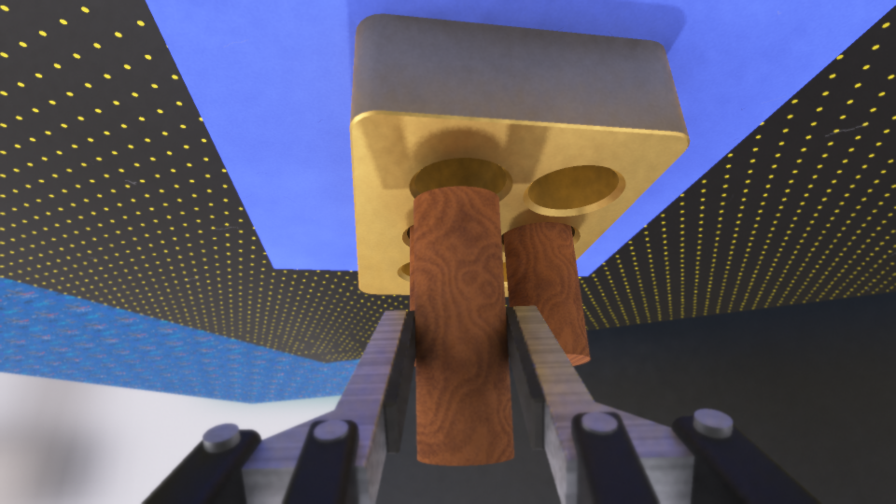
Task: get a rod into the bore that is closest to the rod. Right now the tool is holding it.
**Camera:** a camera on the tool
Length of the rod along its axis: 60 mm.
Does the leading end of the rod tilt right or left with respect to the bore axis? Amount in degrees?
0 degrees

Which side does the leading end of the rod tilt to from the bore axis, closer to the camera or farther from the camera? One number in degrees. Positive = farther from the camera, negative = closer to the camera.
-10

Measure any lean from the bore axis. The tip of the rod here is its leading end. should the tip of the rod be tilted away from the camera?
yes

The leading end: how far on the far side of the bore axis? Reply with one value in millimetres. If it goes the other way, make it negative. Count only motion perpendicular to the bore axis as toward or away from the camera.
0

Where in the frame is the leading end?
(456, 202)

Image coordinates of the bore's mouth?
(461, 187)

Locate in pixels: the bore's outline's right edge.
(507, 185)

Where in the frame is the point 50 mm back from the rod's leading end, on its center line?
(463, 408)

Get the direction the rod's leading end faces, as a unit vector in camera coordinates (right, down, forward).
[-0.03, -0.97, 0.24]

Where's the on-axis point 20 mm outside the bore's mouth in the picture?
(464, 259)

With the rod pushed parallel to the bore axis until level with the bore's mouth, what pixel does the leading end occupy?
(455, 188)

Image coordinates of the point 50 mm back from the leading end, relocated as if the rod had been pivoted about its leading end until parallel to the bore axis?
(464, 407)

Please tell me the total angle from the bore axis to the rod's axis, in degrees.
10 degrees
